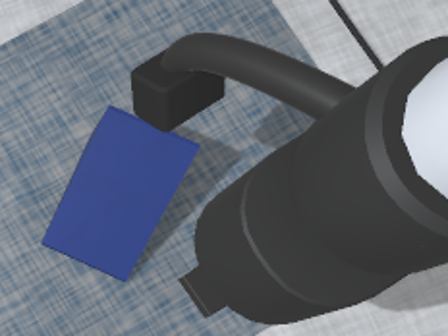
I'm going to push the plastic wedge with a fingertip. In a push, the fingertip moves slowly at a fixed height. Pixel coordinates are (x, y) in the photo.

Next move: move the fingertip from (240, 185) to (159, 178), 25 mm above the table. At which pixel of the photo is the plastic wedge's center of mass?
(121, 183)

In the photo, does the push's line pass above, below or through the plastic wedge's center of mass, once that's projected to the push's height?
Through it

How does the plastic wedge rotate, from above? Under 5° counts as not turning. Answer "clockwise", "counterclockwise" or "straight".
straight
